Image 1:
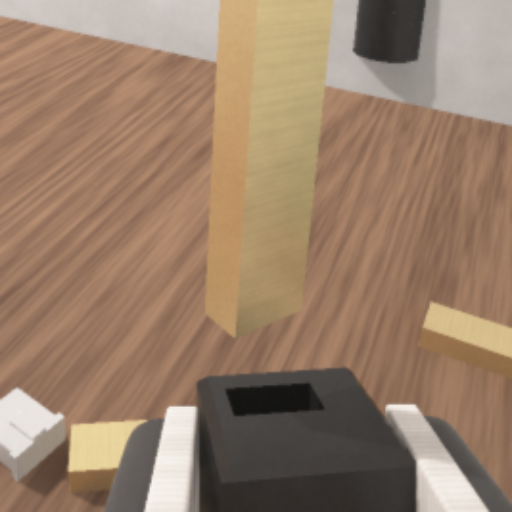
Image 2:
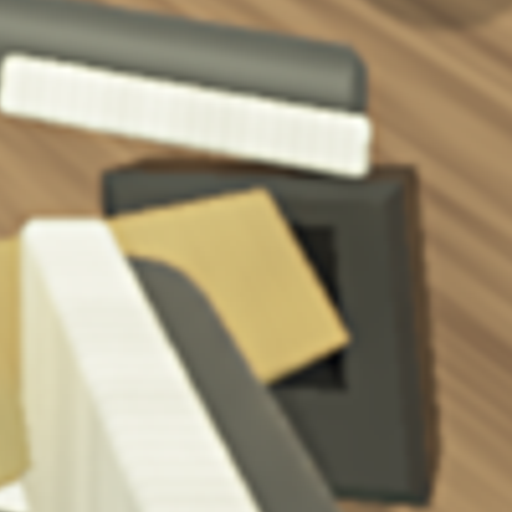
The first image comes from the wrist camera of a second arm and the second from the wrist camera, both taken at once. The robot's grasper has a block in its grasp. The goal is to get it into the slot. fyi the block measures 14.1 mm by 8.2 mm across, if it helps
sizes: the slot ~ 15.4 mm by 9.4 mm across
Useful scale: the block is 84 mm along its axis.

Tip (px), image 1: (253, 312)
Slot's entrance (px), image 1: (273, 398)
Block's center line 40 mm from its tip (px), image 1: (271, 81)
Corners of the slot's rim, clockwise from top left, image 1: (224, 388), (309, 382), (325, 409), (233, 416)
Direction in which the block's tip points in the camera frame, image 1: [-0.05, 0.93, 0.35]
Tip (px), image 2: (269, 283)
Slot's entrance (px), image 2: (291, 305)
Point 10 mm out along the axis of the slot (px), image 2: (280, 318)
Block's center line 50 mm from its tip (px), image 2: (26, 356)
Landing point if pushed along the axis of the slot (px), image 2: (287, 265)
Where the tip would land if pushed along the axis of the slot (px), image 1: (252, 400)

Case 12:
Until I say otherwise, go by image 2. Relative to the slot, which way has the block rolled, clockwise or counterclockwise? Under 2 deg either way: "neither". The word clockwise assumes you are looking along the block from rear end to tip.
Counterclockwise

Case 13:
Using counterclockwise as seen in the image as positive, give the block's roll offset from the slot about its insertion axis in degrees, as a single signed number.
29

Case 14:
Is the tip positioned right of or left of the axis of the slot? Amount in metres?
0.000 m

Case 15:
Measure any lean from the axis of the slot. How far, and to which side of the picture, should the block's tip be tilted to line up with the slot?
13° to the left

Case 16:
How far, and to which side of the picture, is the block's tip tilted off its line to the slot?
13° to the right

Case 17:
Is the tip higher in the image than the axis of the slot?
Yes

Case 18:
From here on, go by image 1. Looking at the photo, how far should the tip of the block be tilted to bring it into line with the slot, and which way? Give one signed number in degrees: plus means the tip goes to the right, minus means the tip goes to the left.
3°

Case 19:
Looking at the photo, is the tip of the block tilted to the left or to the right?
To the left.
